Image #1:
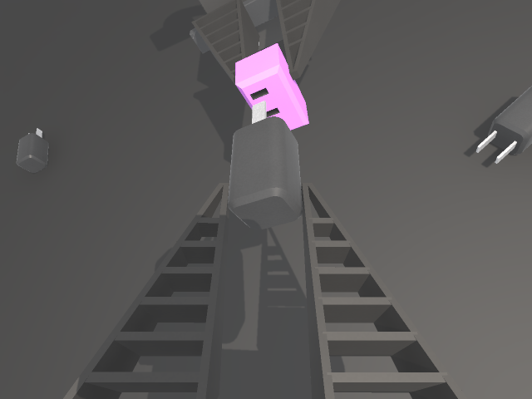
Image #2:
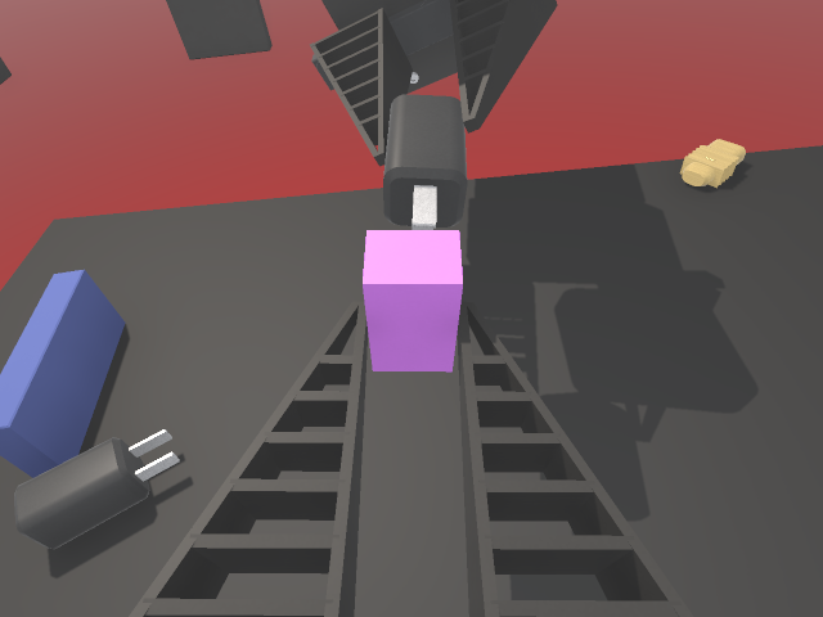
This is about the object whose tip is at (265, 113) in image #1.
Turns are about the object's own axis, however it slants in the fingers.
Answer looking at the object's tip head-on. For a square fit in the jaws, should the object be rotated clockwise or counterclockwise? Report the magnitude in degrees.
Counterclockwise, 27 degrees

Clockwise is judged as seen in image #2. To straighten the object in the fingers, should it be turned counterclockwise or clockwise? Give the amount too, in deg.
Counterclockwise, 27 degrees

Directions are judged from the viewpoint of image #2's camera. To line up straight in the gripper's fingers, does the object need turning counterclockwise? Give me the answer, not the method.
Yes

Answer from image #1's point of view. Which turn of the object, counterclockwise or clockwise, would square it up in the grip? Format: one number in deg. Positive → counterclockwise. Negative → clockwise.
-27
